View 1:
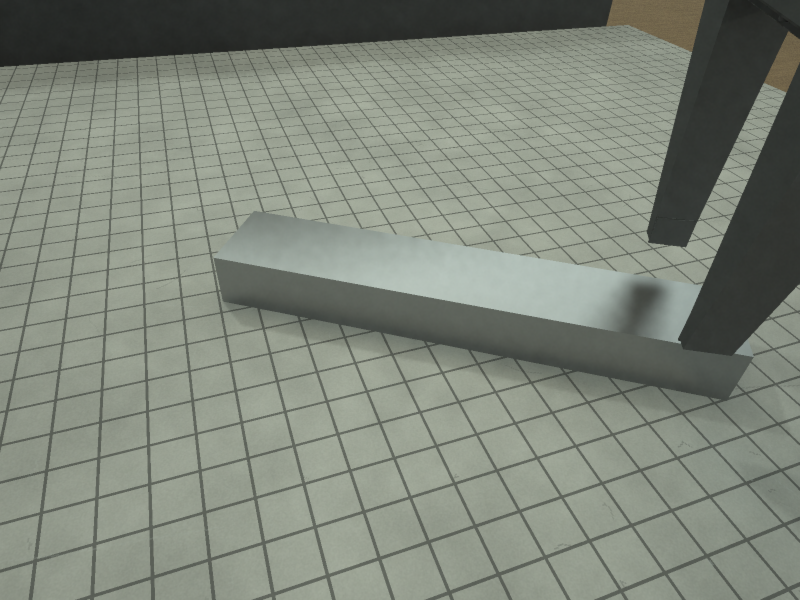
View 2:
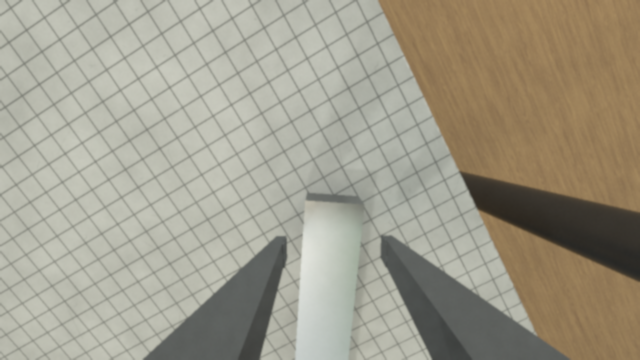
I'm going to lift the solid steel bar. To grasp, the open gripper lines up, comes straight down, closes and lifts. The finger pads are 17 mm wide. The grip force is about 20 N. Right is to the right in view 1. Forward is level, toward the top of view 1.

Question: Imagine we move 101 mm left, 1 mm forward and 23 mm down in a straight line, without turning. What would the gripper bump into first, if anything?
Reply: The solid steel bar
